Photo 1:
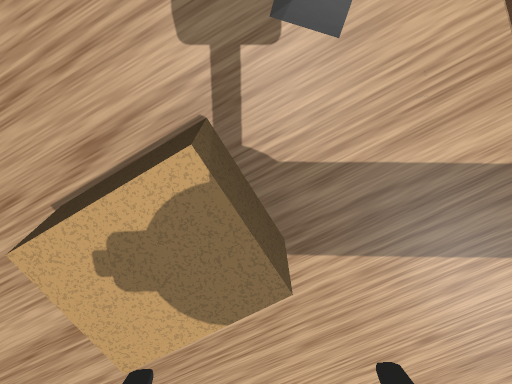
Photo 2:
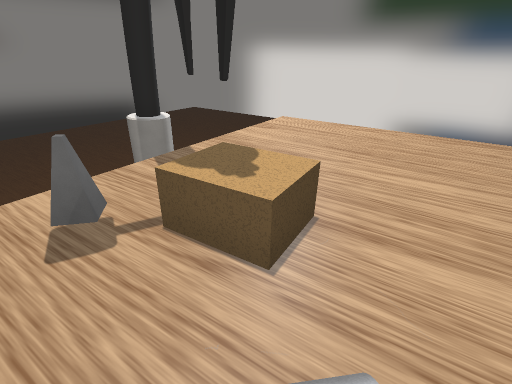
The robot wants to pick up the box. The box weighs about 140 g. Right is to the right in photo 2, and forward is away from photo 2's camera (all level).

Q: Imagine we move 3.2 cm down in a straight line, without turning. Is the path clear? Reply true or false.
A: true
